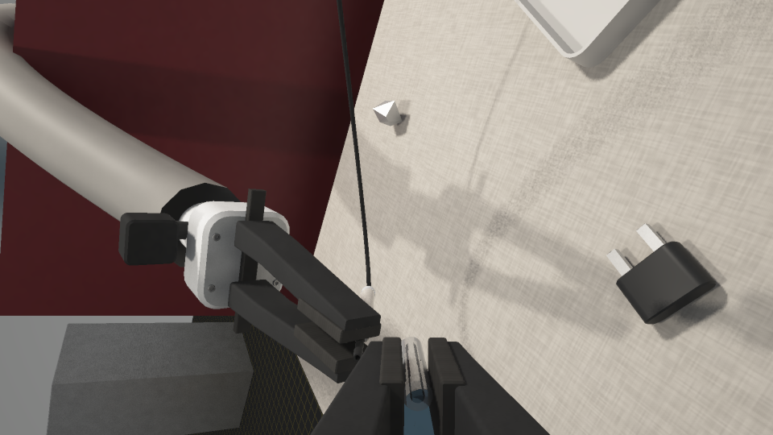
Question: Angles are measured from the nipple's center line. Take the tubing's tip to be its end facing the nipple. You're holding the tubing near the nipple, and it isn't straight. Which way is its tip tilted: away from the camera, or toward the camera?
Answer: away

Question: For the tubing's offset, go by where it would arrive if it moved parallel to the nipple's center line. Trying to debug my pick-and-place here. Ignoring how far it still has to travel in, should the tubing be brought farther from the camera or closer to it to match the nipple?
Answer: Farther

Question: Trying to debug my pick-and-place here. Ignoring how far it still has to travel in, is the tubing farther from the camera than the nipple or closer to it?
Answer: Closer

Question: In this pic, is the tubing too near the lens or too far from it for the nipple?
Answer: Too near

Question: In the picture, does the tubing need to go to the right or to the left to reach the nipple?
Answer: It needs to go to the left.

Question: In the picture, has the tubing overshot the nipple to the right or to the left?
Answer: It has overshot to the right.

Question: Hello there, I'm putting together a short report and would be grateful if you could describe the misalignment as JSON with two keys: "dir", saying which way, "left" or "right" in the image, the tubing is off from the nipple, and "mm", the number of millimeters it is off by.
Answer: {"dir": "right", "mm": 21.9}
